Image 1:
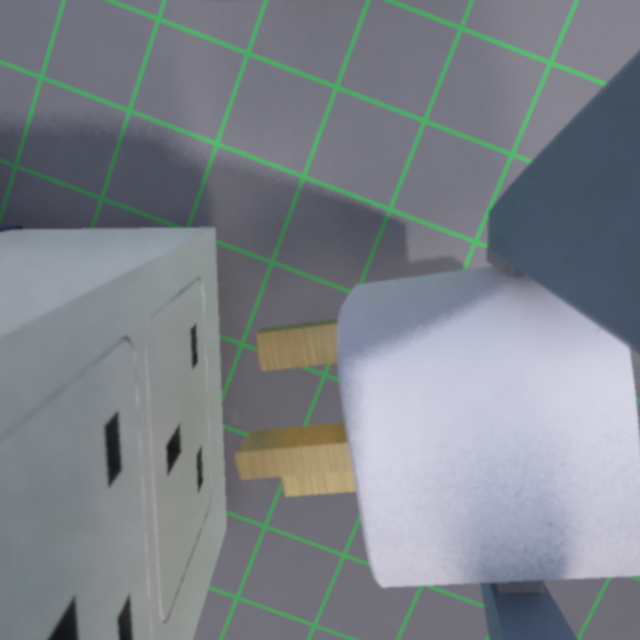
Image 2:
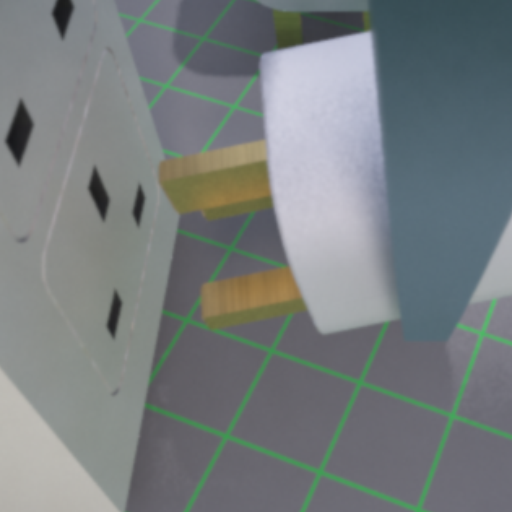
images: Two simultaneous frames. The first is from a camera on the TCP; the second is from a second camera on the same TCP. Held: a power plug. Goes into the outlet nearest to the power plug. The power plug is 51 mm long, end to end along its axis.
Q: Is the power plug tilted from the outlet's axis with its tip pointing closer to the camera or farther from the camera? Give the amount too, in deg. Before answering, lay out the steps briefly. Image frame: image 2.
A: If it were straight, the power plug would be seen about 77° from end-on
It's seen about 75° from end-on
Its tail end leans 77 - 75 = 2° closer to the camera, so its tip points farther from the camera
So: Farther, 2°
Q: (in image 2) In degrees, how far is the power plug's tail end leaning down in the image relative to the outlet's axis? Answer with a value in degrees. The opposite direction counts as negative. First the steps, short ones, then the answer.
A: Tip at (183, 218)
30 mm back along its center line: (370, 179)
If it were straight, that would be at (374, 219)
The difference has a component of 39.3 px up in the image
At about 6.34 px/mm, that's 39.3 / 6.34 = 6.2 mm
Its tail end leans asin(6.2 / 30) = 12° that way, so its tip points down in the image
So: -12
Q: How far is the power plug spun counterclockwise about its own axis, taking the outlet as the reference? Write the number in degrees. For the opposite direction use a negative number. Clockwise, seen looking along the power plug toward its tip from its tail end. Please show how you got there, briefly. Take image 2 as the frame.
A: Across its tip, its midline runs from (183, 151) to (184, 293)
Matched to the outlet, that would run from (182, 151) to (184, 294)
So it's rolled about 0°
So: 0
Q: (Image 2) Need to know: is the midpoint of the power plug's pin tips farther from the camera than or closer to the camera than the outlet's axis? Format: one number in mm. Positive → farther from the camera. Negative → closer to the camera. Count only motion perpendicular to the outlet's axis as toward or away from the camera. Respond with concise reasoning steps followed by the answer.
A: Image 2: tip at (183, 218), outlet at (112, 223)
Image 1: tip at (256, 434), outlet at (185, 429)
Let g be the gap along the axis, d the offset away from image 2's camera, and s the offset downward in image 2
s ≈ -0.9 mm
In image 2 it looks 10.5 mm out along the axis: 0.95 g + 0.31 d = 10.5
In image 1 it looks 0.7 mm across the axis (down is positive): -0.85 d + 0.53 s = 0.7
Solving: g = 11.5 mm, d = -1.4 mm
So: -1.4
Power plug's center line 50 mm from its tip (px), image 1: (597, 402)
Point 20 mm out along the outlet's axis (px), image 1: (311, 429)
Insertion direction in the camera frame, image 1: [-1.00, 0.01, 0.04]
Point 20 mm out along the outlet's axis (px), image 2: (239, 224)
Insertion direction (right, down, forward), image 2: [-1.00, 0.00, -0.04]
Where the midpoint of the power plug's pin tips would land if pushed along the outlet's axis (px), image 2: (109, 217)
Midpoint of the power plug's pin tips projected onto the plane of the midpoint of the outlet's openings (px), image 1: (182, 434)
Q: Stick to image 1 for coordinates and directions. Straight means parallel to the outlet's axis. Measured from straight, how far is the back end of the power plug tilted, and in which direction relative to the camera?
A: 11°, toward the camera
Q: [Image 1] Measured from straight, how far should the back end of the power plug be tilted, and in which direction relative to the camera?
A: 11°, away from the camera
